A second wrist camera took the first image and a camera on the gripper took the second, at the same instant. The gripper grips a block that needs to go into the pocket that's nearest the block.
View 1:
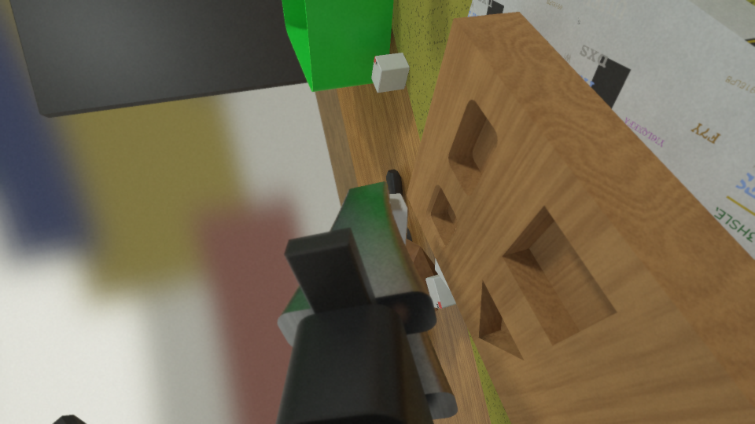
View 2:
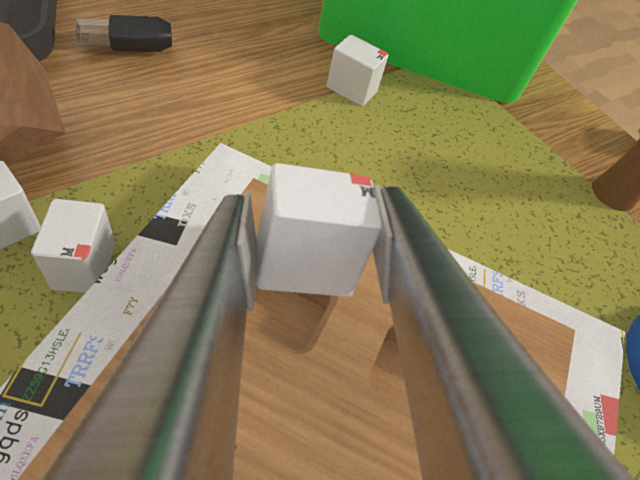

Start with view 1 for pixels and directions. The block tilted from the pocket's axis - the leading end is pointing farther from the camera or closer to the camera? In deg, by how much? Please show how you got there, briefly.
If it were straight, the block would be seen about 72° from end-on
It's seen about 78° from end-on
Its back end leans 78 - 72 = 6° farther from the camera, so its leading end points closer to the camera
=> Closer, 6°
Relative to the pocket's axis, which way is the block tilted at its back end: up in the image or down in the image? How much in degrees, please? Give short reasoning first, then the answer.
Leading end at (403, 222)
10 mm back along its center line: (382, 223)
If it were straight, that would be at (383, 227)
The difference has a component of 3.9 px up in the image
At about 2.14 px/mm, that's 3.9 / 2.14 = 1.8 mm
Its back end leans asin(1.8 / 10) = 10° that way, so its leading end points down in the image
=> Up, 10°
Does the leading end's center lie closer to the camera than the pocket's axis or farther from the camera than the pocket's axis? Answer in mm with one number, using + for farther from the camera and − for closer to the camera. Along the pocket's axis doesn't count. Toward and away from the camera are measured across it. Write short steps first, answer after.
View 1: leading end at (403, 222), pocket at (440, 218)
View 2: leading end at (302, 266), pocket at (277, 298)
Let g be the gap along the axis, d the offset away from view 1's camera, and s the offset downward in view 1
s ≈ -2.4 mm
In view 1 it looks 17.2 mm out along the axis: 0.92 g + 0.4 d = 17.2
In view 2 it looks 4.6 mm across the axis (right is positive): -0.69 d - 0.72 s = 4.6
Solving: g = 20.5 mm, d = -4.2 mm
=> -4.2
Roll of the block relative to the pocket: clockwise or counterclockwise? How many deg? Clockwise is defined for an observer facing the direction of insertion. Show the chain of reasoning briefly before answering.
Across its leading end, its midline runs from (402, 242) to (404, 201)
Matched to the pocket, that would run from (400, 234) to (407, 209)
So it's rolled about 29° counterclockwise
=> Counterclockwise, 29°
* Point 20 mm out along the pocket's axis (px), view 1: (403, 227)
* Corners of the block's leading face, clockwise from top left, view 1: (401, 194), (408, 209), (405, 251), (398, 233)
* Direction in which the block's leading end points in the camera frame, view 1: [0.99, -0.05, 0.14]
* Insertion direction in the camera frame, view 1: [0.94, -0.22, 0.25]
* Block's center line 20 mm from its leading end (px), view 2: (323, 205)
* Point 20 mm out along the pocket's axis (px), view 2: (284, 260)
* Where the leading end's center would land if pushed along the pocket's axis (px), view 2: (292, 305)
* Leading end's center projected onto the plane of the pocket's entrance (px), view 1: (442, 212)
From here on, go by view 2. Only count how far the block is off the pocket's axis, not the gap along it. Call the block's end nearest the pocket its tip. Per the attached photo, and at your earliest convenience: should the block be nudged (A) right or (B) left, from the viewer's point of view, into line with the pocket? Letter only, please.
B
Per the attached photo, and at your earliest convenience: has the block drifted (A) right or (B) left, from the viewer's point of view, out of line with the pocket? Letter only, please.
A
